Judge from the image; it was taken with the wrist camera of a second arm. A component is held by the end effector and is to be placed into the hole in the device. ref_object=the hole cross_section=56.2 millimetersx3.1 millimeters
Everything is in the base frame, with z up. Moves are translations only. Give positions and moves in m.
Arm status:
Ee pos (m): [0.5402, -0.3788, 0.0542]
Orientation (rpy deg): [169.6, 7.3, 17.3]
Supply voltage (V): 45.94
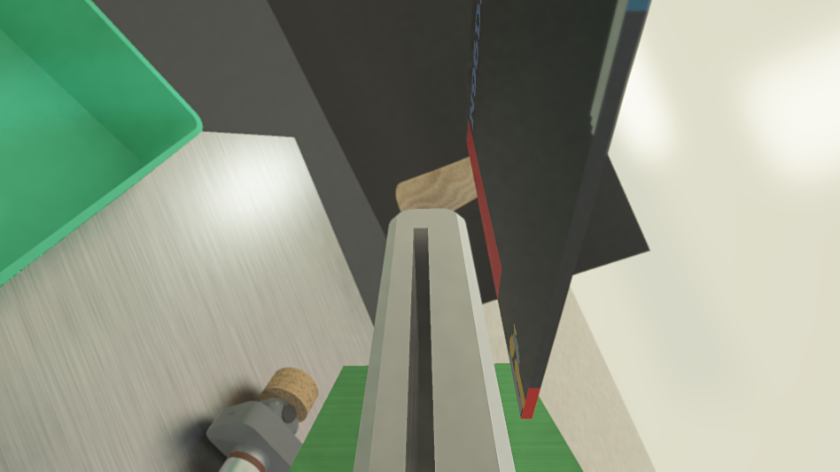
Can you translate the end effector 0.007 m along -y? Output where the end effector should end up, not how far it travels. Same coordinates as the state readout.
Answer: [0.5402, -0.3858, 0.0542]
